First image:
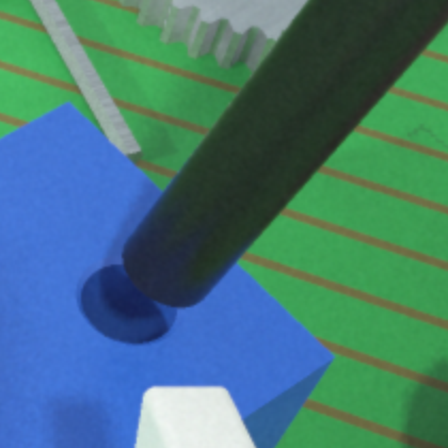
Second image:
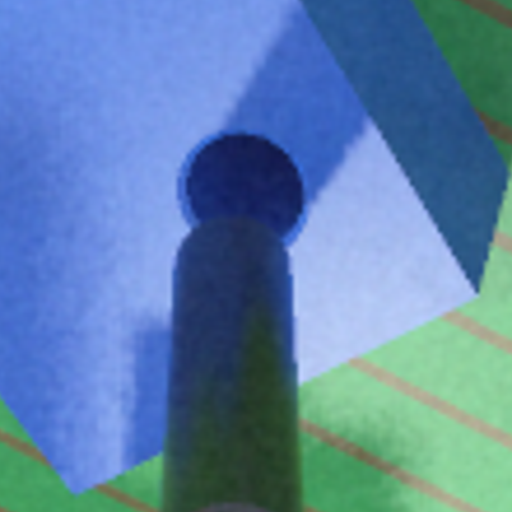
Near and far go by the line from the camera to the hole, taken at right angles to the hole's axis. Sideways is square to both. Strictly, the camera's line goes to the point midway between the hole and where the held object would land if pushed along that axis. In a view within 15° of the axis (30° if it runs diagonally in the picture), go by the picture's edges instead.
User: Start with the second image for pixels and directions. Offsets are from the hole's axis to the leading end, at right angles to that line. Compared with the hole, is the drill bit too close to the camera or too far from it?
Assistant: Too far
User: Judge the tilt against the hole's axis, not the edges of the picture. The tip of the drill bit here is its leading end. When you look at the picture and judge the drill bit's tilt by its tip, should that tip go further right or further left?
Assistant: The tip should go further right.
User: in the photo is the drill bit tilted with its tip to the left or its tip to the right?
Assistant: left
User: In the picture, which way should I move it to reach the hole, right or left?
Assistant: left
